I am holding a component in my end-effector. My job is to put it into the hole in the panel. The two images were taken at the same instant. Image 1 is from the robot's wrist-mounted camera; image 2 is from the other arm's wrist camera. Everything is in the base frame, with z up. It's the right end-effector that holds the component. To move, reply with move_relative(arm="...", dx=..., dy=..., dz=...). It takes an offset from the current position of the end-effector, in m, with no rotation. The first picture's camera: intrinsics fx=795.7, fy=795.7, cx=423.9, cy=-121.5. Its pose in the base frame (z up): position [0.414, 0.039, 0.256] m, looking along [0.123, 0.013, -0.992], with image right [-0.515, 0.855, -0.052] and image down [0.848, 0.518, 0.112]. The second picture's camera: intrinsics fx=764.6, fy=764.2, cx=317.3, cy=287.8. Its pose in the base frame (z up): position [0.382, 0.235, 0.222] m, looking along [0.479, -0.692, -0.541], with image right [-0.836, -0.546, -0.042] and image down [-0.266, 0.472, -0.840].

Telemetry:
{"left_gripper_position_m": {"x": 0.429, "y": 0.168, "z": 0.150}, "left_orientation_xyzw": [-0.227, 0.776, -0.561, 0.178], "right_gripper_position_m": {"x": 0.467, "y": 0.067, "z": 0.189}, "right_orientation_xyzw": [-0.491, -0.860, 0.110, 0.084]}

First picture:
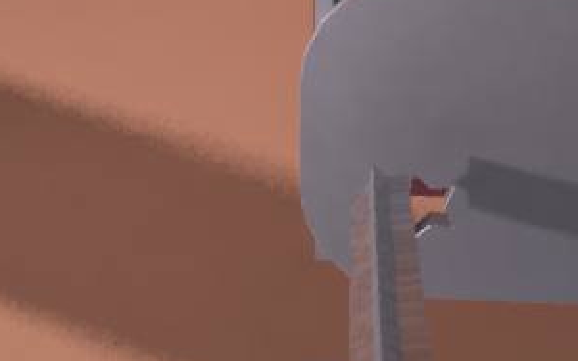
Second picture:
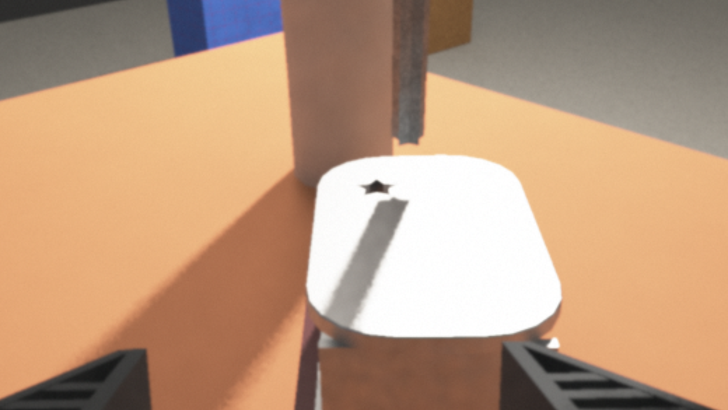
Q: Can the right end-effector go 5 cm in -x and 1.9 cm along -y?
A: move_relative(arm="right", dx=-0.050, dy=-0.019, dz=0.000)

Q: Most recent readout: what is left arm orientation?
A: [-0.227, 0.776, -0.561, 0.178]

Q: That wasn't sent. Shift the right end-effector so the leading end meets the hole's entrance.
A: move_relative(arm="right", dx=0.004, dy=0.009, dz=-0.012)
